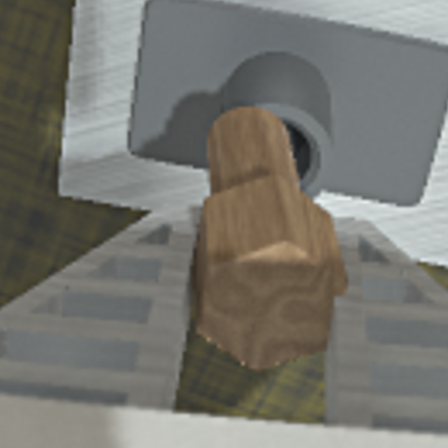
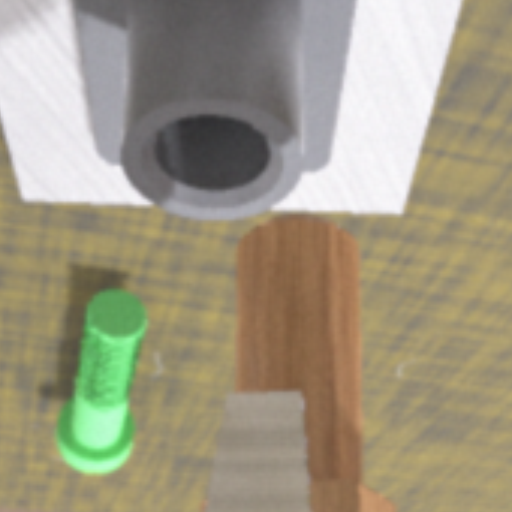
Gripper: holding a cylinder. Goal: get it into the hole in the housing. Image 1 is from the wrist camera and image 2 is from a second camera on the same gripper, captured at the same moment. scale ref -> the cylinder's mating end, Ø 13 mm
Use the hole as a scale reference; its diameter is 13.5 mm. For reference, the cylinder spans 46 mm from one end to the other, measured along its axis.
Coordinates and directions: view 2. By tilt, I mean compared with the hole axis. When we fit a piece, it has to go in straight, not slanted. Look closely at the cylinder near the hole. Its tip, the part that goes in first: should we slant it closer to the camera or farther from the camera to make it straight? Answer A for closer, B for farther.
B

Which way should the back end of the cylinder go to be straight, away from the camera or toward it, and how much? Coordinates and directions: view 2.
Toward the camera, 7 degrees.

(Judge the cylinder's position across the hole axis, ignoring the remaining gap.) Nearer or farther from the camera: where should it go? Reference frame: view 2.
farther

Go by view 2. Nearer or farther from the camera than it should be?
nearer
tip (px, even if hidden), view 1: (247, 139)
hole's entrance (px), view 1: (273, 159)
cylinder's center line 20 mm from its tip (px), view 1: (256, 202)
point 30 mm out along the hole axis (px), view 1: (267, 250)
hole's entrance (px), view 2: (212, 164)
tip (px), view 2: (297, 237)
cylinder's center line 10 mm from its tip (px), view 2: (298, 325)
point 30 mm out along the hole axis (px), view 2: (206, 399)
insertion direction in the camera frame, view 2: [0.00, -0.94, 0.34]
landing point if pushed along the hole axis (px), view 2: (296, 134)
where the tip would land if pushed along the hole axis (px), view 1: (251, 105)
